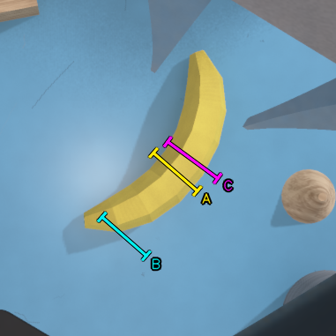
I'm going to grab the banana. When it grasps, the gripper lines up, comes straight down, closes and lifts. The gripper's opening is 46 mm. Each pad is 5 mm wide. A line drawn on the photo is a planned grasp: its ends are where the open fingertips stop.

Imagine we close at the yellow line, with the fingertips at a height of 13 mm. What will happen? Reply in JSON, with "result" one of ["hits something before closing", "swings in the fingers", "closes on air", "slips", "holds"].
{"result": "holds"}
